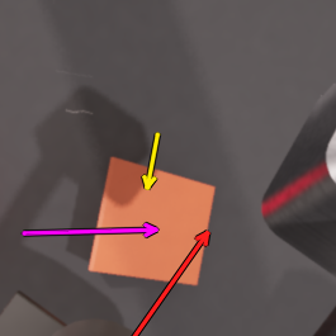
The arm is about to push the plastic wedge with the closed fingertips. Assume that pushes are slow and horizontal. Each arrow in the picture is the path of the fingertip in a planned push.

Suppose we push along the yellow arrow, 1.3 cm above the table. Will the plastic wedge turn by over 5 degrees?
No.
